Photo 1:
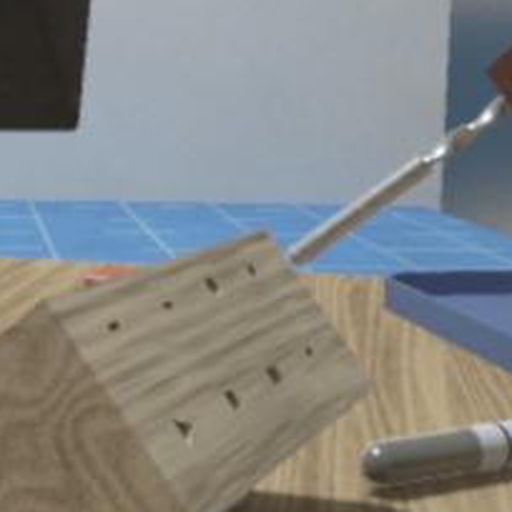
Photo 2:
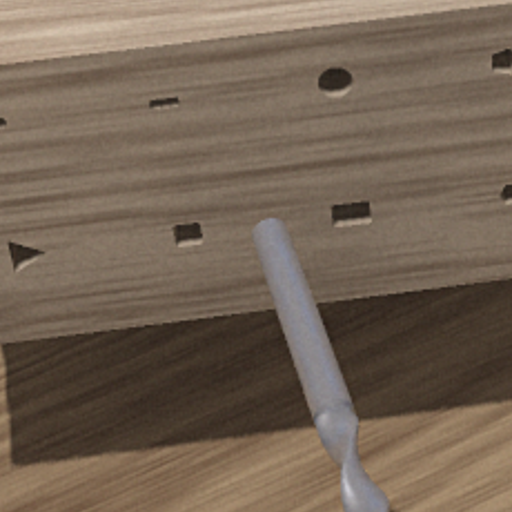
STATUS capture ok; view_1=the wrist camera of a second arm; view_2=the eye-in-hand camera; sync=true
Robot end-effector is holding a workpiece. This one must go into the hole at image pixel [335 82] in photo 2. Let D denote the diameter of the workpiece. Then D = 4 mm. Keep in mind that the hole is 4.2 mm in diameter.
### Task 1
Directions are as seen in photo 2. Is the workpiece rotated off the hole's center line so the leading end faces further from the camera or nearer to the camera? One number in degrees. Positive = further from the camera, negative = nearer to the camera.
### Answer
0
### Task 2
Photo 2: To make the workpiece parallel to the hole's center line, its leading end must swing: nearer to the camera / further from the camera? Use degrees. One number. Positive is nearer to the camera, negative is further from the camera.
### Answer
0
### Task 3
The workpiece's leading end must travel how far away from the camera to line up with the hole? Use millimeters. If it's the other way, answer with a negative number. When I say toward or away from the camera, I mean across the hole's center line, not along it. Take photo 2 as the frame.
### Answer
-6.3
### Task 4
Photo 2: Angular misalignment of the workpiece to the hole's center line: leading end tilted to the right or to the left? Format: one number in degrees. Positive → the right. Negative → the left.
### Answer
-11
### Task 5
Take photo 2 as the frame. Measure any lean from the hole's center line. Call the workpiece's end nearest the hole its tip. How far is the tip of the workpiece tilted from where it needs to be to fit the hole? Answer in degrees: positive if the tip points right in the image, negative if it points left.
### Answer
-11°
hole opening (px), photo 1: (213, 286)
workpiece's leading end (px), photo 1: (292, 259)
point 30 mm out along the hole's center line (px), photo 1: (335, 191)
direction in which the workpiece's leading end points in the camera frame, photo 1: [-0.81, 0.59, 0.06]
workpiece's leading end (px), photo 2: (268, 230)
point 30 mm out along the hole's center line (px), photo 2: (352, 241)
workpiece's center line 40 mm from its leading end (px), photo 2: (366, 505)
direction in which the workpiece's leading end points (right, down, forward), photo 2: [-0.29, -0.44, 0.85]
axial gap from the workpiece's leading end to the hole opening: 19.0 mm
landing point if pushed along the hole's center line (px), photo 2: (265, 132)
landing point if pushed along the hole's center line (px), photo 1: (212, 321)
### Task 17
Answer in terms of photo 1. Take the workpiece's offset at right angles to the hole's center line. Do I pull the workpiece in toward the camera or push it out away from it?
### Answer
Push it out away from the camera, 9.7 mm.
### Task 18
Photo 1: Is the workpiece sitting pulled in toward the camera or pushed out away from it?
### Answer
Pulled in toward the camera, 9.7 mm.
